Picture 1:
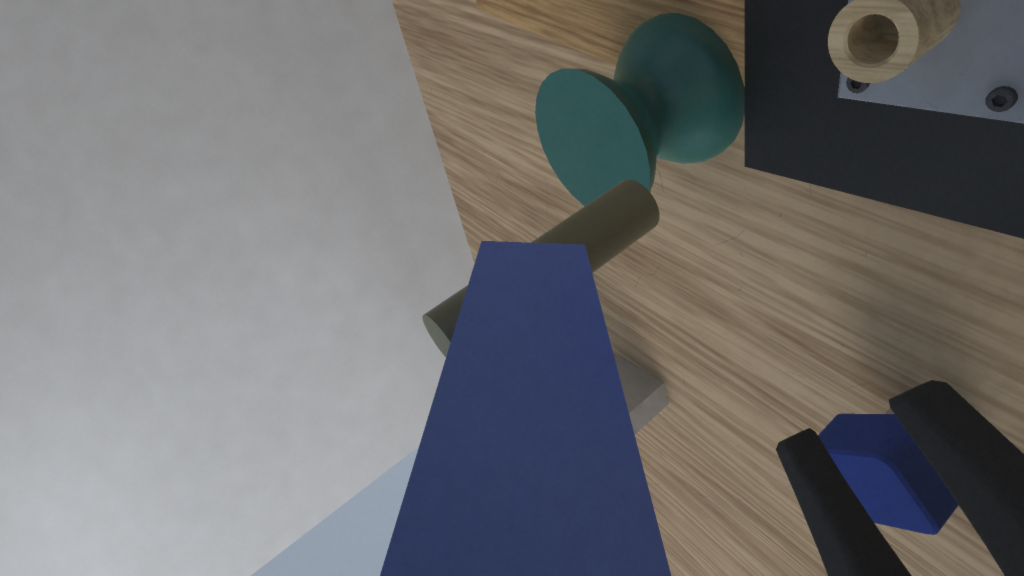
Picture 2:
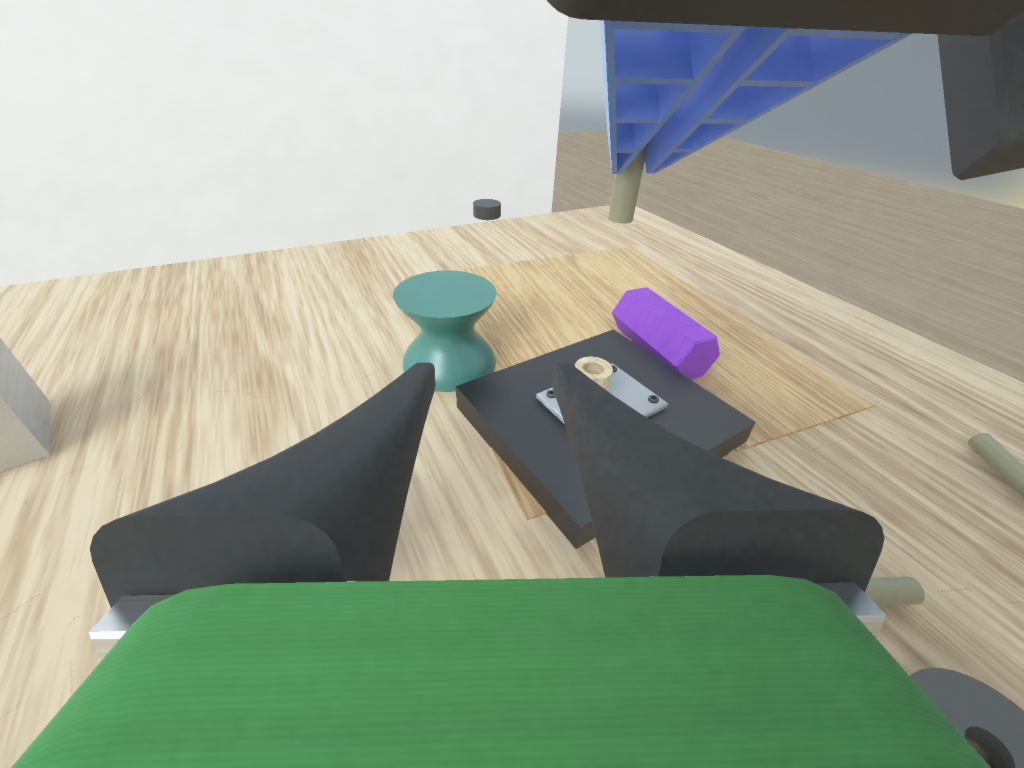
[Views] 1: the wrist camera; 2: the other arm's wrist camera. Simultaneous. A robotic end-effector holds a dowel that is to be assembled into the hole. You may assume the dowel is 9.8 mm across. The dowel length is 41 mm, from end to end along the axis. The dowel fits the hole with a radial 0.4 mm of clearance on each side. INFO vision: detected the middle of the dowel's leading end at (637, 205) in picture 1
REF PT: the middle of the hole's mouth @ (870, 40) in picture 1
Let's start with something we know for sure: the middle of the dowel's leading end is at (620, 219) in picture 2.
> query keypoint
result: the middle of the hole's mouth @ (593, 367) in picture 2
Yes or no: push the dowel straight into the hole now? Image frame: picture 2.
Yes. It's lined up and straight, so push it straight in.
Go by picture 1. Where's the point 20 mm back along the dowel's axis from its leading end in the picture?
(550, 266)
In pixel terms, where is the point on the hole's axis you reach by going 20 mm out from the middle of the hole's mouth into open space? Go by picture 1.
(816, 79)
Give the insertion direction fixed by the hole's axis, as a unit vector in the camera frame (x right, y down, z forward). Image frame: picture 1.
[0.77, -0.54, 0.34]
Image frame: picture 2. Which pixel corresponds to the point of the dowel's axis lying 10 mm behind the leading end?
(625, 192)
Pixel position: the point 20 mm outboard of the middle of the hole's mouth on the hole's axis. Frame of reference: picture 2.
(600, 332)
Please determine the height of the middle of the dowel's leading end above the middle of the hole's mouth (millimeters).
72.5
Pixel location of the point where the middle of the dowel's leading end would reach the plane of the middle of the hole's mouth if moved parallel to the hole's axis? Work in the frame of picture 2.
(593, 367)
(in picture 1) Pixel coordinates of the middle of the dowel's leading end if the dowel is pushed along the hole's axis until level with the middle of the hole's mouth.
(870, 40)
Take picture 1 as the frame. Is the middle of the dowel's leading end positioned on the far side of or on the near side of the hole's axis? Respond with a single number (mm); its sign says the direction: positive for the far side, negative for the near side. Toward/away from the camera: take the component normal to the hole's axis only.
0.0
